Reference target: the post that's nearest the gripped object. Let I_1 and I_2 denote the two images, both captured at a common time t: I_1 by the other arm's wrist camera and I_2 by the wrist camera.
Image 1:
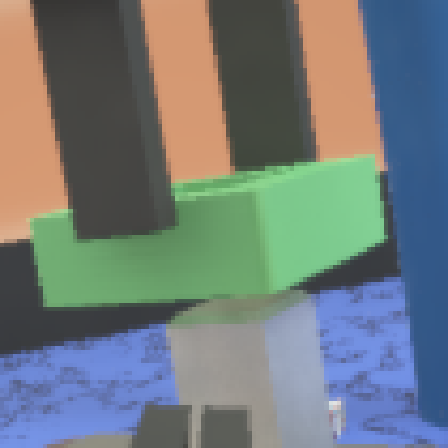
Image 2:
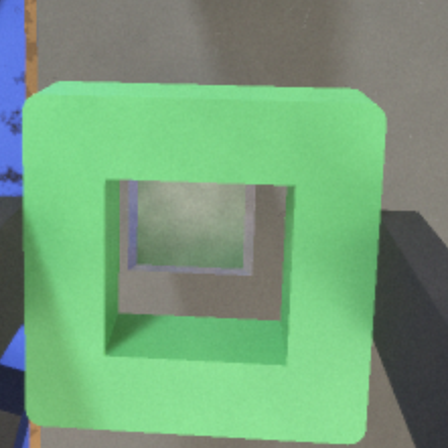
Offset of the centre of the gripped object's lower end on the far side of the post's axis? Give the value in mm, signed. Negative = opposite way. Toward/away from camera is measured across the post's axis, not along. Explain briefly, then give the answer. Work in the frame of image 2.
Image 2: leading end at [201, 239], post at [190, 215]
Image 1: leading end at [219, 272], post at [239, 302]
Let g be the gap along the axis, d the offset away from image 2's camera, and s the offset to the right in image 2
s ≈ 2.6 mm
In image 2 it looks 4.0 mm out along the axis: 0.26 g + 0.96 d - 0.03 s = 4.0
In image 1 it looks 7.3 mm out along the axis: 0.98 g + 0.11 d - 0.14 s = 7.3
Solving: g = 7.6 mm, d = 2.2 mm
So: 2.2
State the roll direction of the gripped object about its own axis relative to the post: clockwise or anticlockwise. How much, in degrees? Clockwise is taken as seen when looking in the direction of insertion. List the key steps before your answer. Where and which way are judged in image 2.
Across its leading end, its midline runs from [48, 232] to [358, 245]
Matched to the post, that would run from [48, 232] to [358, 245]
So it's rolled about 0°
So: 0°
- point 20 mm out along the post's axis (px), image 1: [225, 216]
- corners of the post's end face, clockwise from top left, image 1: [176, 315], [222, 294], [300, 289], [257, 311]
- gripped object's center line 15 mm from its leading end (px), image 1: [208, 207]
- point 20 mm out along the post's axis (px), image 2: [185, 245]
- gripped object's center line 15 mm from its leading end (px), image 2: [198, 264]
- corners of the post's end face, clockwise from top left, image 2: [138, 161], [246, 164], [242, 269], [136, 264]
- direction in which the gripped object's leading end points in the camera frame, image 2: [0.09, -0.19, 0.98]
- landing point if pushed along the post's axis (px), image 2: [202, 228]
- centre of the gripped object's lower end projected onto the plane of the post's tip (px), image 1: [224, 305]
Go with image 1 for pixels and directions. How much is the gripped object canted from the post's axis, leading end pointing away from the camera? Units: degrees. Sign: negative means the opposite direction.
0
